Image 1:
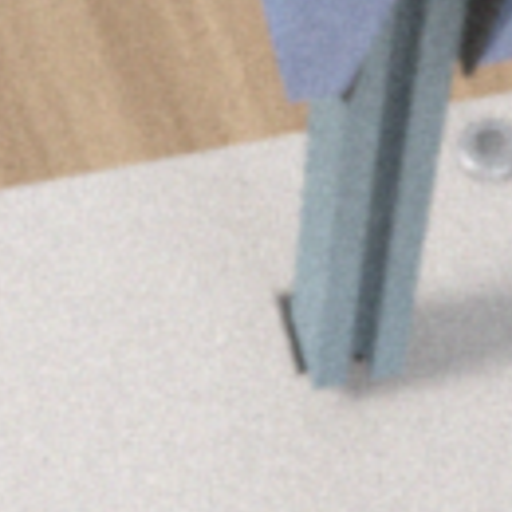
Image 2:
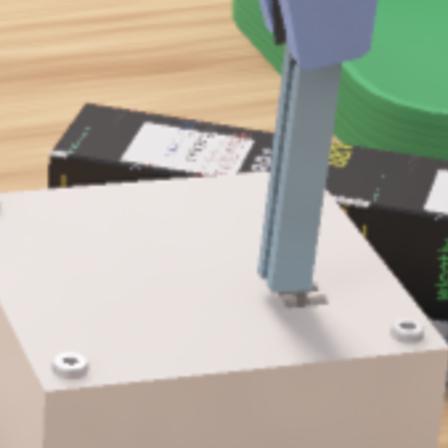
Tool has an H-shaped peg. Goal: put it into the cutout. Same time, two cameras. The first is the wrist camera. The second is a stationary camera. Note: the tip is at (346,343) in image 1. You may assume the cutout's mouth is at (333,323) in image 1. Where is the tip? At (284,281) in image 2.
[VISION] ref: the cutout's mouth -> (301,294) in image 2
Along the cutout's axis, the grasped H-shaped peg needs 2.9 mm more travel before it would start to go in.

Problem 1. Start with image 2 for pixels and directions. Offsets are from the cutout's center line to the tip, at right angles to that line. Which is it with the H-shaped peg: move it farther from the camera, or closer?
Move it farther from the camera, 1.2 mm.

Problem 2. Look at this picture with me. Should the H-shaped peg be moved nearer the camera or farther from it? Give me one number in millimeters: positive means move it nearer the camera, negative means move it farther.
-1.2 mm

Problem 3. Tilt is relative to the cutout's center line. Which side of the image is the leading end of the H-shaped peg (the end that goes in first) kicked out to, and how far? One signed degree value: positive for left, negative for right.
2°

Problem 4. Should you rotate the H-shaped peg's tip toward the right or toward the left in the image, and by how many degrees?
Toward the right, 2°

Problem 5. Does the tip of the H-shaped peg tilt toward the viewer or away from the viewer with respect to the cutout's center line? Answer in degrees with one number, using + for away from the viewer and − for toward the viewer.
-1

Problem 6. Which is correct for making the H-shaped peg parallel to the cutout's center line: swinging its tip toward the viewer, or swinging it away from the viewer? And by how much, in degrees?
away, 1°
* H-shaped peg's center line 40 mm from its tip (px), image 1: (385,36)
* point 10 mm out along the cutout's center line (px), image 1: (343,262)
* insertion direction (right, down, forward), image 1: [0.00, 0.39, 0.92]
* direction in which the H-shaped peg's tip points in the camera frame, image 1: [0.02, 0.42, 0.91]
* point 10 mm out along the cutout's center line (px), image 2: (306,242)
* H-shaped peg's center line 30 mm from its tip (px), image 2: (305,117)
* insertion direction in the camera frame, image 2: [-0.08, 0.88, 0.47]
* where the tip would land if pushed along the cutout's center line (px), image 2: (282,296)
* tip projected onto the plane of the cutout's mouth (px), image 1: (343,360)

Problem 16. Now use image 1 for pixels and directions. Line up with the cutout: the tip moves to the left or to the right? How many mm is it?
left, 1.3 mm

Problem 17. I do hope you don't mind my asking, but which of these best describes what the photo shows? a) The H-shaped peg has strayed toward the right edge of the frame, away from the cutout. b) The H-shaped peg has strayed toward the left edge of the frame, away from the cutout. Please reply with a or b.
a
